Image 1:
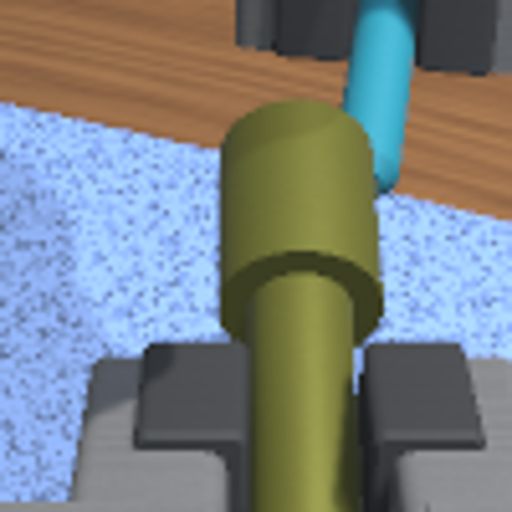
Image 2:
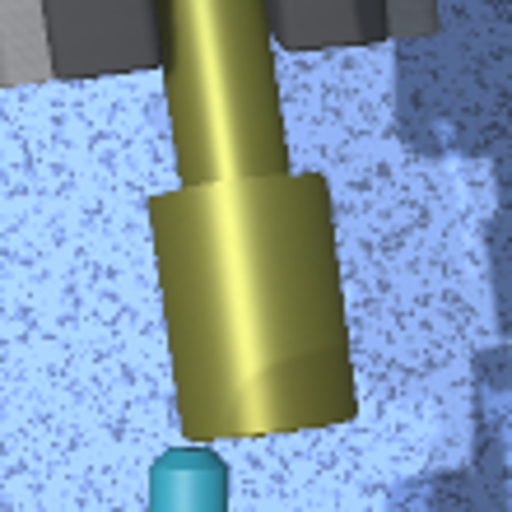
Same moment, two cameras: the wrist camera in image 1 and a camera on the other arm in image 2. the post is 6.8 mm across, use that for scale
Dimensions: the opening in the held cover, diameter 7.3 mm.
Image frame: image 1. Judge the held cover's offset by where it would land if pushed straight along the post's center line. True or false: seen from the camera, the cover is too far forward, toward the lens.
True

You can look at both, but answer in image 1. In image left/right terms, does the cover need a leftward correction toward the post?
No

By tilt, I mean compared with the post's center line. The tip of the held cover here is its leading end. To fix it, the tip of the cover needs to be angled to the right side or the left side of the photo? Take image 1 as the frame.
It needs to be angled to the right side.

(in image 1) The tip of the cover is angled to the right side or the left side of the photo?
It is angled to the left side.
